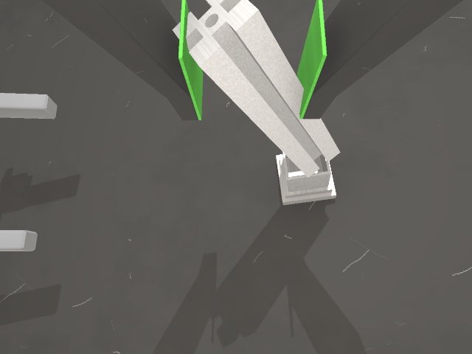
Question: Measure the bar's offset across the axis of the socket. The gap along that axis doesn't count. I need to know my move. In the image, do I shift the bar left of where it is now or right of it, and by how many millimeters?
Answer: Left of it, 3.7 mm
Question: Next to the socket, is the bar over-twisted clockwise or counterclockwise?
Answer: counterclockwise
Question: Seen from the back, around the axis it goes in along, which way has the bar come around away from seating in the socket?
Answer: Counterclockwise
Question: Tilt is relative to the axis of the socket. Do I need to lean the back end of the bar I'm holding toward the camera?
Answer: No.
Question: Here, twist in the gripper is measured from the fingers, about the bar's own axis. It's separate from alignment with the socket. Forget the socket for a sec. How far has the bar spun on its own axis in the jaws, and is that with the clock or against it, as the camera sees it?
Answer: 32 degrees against the clock
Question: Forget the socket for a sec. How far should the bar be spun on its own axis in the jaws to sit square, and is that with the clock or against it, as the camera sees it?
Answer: 32 degrees with the clock
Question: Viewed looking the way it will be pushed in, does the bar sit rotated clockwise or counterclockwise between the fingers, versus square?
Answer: counterclockwise
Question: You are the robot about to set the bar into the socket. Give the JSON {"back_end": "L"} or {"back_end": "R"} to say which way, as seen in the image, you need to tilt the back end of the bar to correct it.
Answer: {"back_end": "R"}
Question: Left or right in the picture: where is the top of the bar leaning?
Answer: Left
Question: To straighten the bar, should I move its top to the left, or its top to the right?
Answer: Top to the right
